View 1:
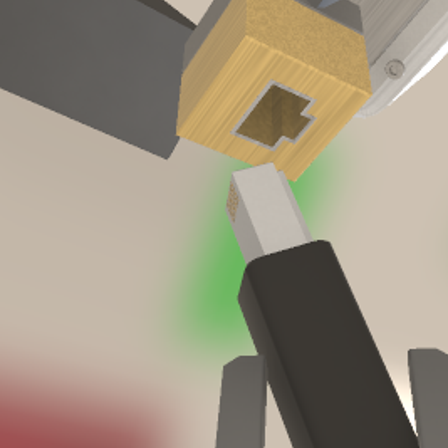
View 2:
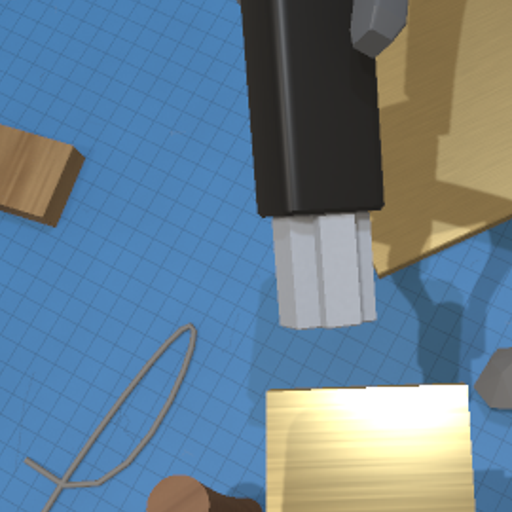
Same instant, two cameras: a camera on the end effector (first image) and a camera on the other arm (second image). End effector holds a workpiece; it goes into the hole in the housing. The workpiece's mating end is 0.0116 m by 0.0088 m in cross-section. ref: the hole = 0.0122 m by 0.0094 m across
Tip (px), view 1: [247, 185]
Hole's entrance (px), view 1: [272, 116]
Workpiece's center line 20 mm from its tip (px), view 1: [293, 298]
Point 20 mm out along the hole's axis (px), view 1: [273, 208]
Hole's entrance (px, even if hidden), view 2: [367, 406]
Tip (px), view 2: [328, 324]
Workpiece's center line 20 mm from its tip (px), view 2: [317, 176]
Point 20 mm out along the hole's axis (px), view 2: [362, 264]
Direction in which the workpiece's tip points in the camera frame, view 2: [0.06, 0.99, 0.14]
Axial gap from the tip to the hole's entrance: 12 mm
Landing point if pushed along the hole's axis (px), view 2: [330, 410]
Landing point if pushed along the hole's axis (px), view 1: [248, 132]
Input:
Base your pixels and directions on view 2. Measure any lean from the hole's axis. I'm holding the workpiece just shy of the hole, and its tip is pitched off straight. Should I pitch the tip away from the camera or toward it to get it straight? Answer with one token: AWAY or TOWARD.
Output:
TOWARD
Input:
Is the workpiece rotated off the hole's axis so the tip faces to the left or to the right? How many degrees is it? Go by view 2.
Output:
2° right
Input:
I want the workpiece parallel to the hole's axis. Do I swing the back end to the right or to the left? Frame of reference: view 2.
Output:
Right
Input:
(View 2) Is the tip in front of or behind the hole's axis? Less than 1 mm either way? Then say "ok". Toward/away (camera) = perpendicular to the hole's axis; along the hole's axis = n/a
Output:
Behind
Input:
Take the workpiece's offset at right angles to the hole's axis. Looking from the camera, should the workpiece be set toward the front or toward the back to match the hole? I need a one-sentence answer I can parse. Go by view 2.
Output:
It should be set toward the front.
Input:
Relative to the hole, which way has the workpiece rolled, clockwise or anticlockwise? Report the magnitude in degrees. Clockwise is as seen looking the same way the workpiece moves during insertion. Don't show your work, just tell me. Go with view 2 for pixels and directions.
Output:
25° anticlockwise
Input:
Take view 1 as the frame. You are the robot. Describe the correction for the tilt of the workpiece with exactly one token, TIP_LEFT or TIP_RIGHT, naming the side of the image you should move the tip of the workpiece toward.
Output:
TIP_RIGHT
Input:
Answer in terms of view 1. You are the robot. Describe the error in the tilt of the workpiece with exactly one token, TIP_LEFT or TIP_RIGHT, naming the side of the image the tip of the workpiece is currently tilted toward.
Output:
TIP_LEFT
